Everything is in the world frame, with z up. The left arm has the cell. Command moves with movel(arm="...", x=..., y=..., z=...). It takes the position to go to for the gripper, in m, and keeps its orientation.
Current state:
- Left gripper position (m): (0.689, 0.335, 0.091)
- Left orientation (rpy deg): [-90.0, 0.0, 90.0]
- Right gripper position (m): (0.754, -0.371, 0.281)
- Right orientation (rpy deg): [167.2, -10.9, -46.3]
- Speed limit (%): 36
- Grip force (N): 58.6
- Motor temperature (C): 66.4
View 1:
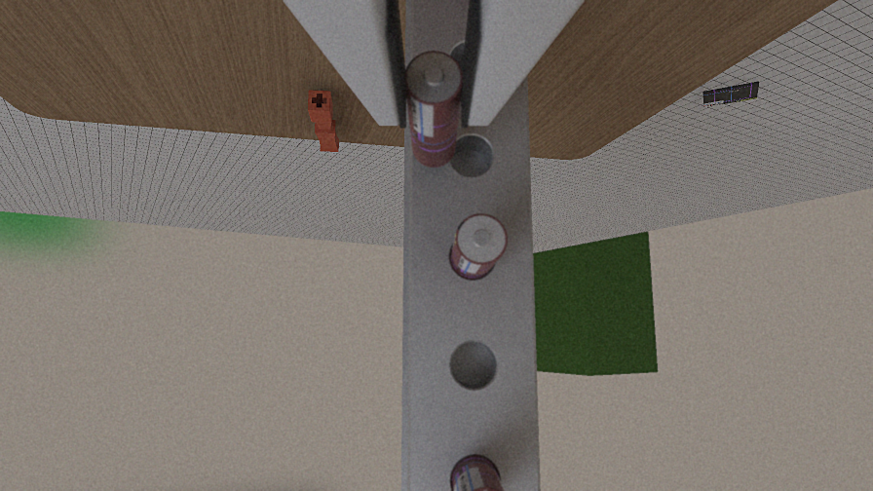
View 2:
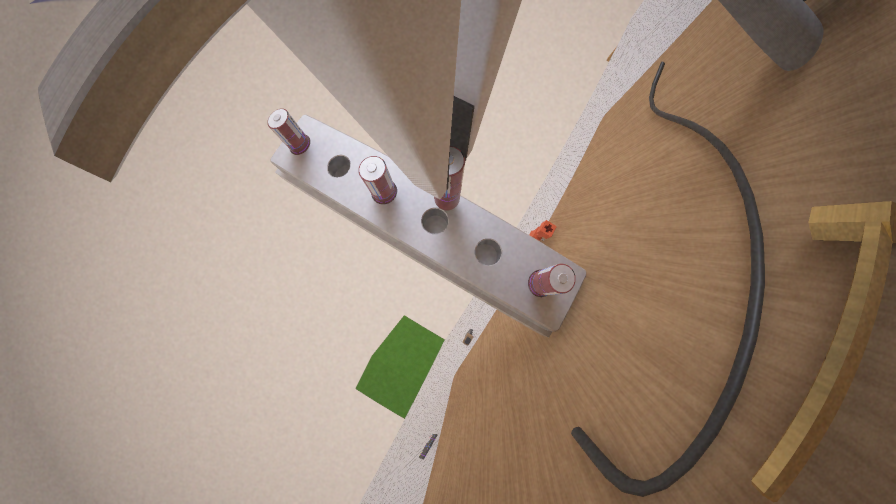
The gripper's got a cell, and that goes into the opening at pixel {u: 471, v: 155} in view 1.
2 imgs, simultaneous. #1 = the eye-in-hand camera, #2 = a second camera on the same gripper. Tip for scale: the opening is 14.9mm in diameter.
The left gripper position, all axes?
(0.689, 0.335, 0.091)

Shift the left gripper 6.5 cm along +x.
movel(arm="left", x=0.754, y=0.335, z=0.091)
